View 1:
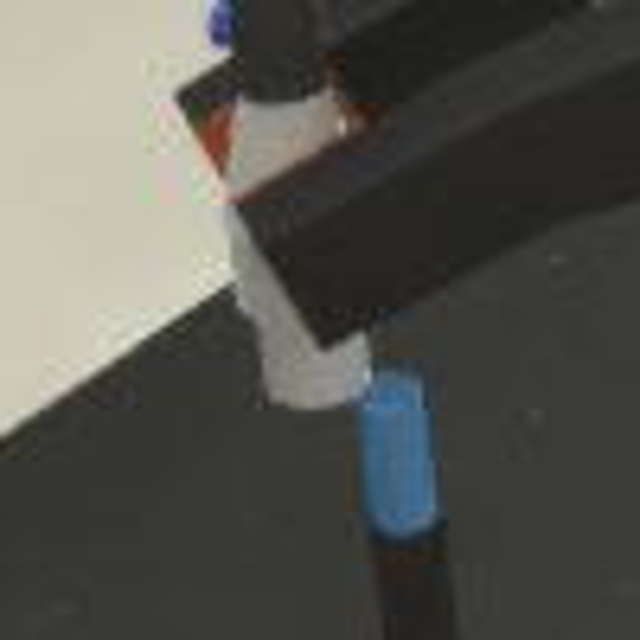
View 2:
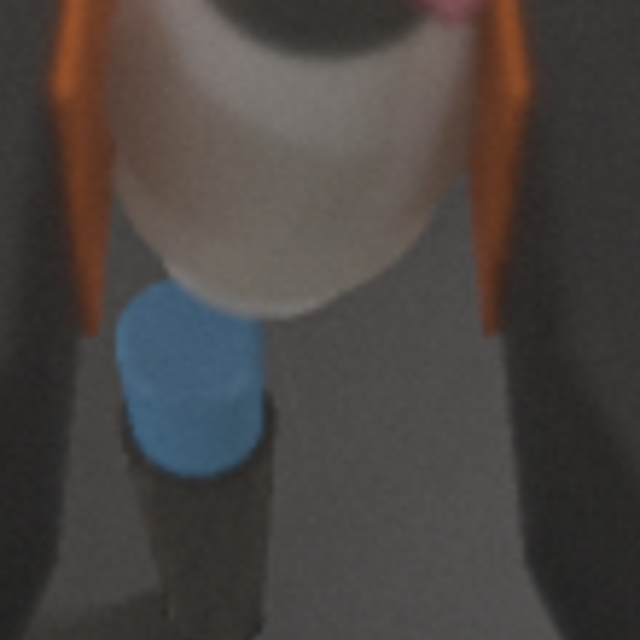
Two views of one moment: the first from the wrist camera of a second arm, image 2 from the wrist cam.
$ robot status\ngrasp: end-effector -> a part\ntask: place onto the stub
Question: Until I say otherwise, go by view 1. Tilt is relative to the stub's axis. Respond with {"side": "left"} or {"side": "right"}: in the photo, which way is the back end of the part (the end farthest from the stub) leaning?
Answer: {"side": "right"}

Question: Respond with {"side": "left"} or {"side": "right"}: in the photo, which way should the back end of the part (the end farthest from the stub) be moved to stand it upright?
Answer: {"side": "left"}

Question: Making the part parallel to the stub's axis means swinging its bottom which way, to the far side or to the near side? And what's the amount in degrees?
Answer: far side, 3°

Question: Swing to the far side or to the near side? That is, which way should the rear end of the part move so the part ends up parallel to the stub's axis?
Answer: near side

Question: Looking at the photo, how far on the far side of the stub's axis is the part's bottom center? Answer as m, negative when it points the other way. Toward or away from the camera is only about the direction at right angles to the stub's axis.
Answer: 0.002

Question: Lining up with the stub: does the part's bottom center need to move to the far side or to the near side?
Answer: near side

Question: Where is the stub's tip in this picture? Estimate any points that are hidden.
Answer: (387, 389)

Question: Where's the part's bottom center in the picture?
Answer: (317, 382)

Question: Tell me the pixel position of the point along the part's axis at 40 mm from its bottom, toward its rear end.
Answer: (279, 63)

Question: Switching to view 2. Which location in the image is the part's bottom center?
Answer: (263, 216)

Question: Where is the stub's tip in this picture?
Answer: (189, 339)

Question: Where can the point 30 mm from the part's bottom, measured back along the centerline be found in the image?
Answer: (307, 13)

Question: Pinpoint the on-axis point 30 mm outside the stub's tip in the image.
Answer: (172, 142)

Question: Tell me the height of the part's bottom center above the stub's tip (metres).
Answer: 0.001 m

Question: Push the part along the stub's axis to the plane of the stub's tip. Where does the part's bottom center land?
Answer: (263, 222)

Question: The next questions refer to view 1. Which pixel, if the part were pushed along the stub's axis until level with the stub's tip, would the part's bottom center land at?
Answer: (319, 388)

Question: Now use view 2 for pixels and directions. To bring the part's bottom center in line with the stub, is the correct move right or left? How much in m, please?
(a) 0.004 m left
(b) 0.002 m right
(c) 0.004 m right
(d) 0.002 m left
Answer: a

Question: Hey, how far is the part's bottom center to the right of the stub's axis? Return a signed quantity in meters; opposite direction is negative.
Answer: 0.004

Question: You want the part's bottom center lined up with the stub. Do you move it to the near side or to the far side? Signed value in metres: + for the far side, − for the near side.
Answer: -0.007

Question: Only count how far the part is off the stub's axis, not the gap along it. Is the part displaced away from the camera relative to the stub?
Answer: Yes
